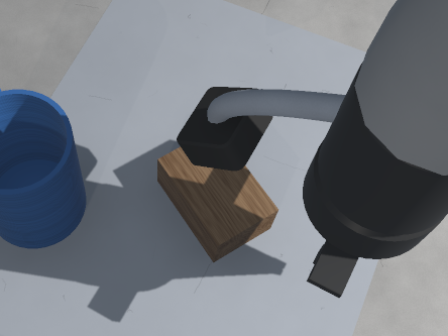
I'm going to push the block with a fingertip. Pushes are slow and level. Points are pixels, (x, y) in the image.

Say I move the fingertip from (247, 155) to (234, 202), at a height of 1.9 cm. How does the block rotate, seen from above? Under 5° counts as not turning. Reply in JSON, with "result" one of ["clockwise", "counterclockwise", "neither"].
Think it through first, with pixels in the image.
In the image, it goes mostly down.
The center of mass is at (214, 194).
The push's line passes right of the center of mass.
Pushing down, right of the center of mass, turns it clockwise.
Answer: {"result": "clockwise"}
